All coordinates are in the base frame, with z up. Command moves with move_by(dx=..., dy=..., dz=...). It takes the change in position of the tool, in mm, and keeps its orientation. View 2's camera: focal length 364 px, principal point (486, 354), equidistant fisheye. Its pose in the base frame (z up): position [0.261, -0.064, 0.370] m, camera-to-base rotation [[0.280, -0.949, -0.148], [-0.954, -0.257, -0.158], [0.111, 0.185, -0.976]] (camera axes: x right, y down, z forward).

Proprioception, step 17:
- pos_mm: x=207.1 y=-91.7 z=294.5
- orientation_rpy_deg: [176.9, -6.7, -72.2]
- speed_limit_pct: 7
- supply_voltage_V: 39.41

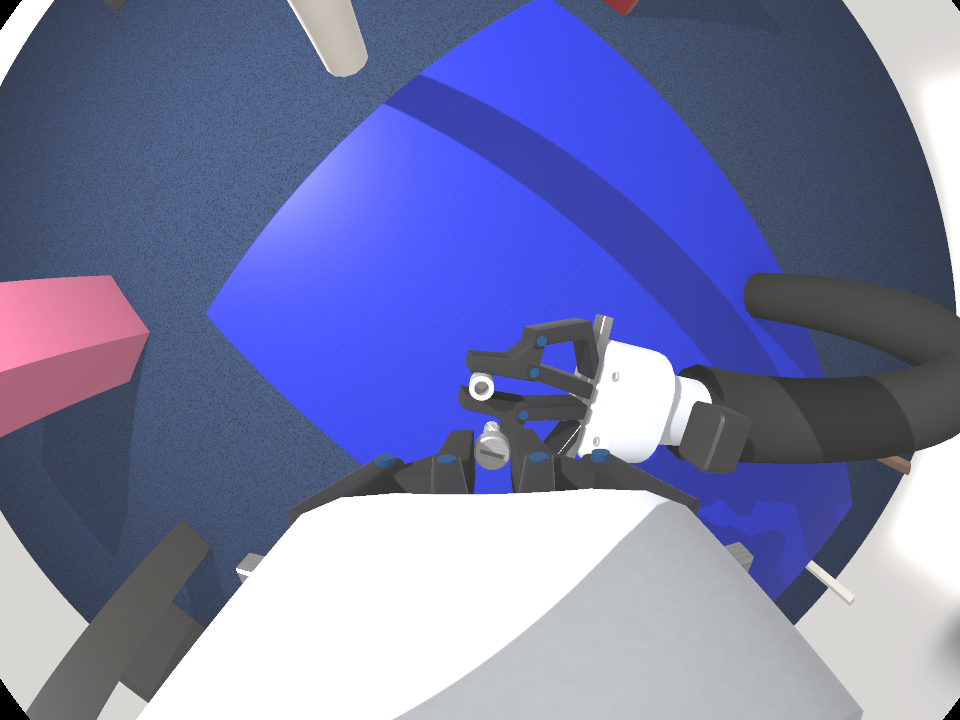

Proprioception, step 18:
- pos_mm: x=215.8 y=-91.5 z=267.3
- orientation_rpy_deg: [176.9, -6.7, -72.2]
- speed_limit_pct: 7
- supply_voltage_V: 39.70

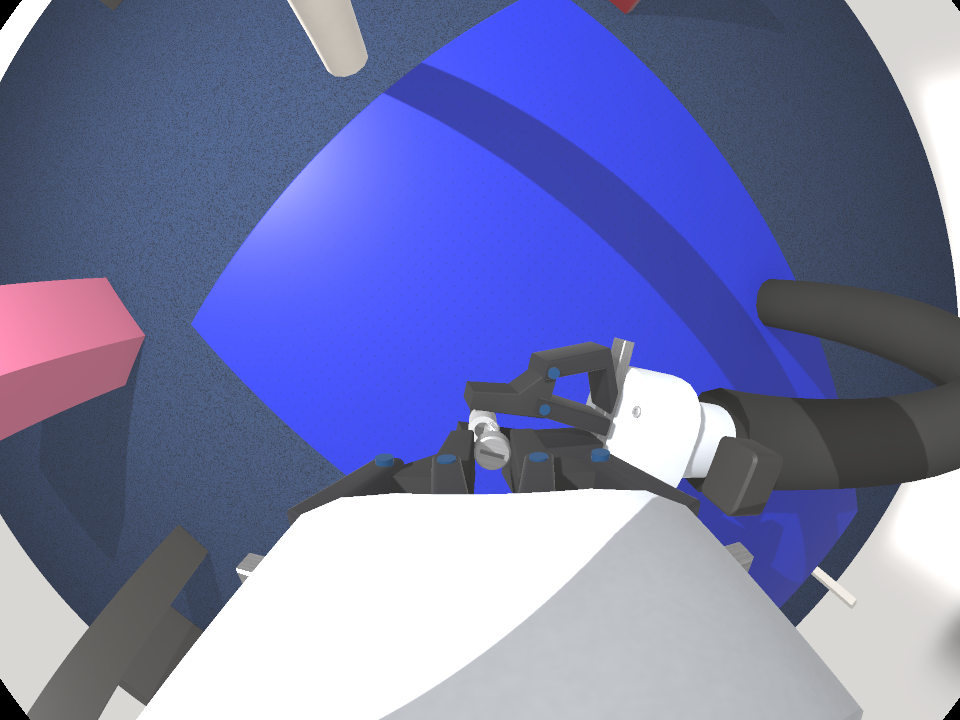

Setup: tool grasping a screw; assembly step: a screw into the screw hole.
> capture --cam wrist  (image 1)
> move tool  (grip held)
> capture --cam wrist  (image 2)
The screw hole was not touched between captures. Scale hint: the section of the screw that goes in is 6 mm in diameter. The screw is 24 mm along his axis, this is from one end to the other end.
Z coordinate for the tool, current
267.3 mm
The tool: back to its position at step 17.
move_by(dx=-8.7, dy=-0.2, dz=27.2)
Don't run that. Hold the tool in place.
move_by(dx=0.0, dy=0.0, dz=0.0)
